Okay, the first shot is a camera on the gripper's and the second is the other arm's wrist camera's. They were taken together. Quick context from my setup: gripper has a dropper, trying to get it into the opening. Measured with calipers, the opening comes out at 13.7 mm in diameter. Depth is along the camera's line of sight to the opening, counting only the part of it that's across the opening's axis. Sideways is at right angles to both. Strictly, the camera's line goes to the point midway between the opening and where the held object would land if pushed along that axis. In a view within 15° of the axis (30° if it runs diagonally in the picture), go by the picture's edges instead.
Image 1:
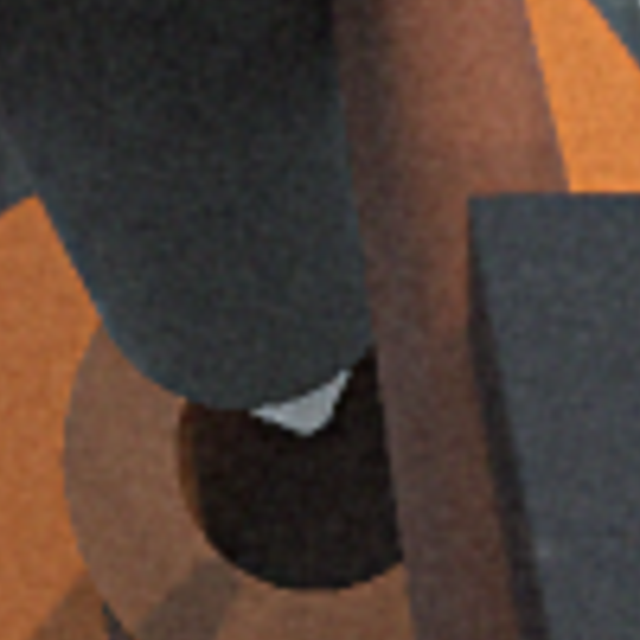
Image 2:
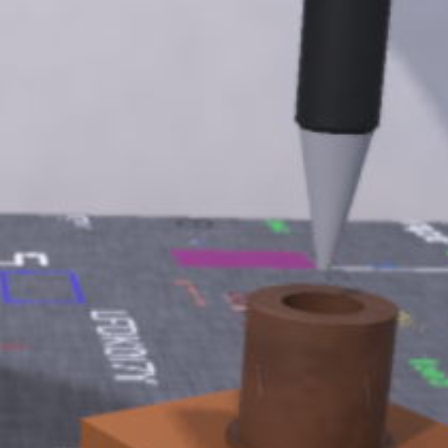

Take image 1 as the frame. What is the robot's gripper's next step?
It's lined up and straight, so push it straight in.
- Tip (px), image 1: (306, 406)
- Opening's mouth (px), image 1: (315, 447)
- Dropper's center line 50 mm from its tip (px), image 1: (153, 23)
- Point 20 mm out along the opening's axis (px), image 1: (261, 324)
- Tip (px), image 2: (324, 268)
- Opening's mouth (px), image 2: (322, 303)
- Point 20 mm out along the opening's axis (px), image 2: (334, 182)
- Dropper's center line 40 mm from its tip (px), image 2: (346, 13)
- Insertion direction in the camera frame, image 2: [-0.05, 0.94, 0.34]
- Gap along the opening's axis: 6.0 mm
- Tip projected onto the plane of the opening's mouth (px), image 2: (321, 303)
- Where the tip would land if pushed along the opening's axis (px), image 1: (321, 441)
